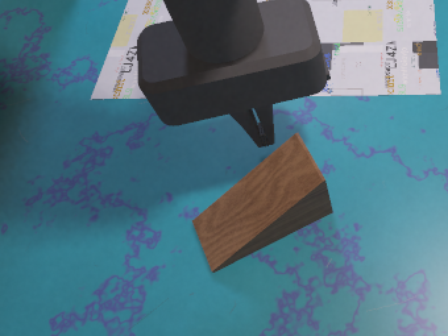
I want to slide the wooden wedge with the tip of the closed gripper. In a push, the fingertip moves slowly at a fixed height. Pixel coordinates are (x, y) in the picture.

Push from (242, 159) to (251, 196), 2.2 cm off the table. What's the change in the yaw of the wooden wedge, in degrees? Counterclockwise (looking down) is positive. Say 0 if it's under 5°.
22
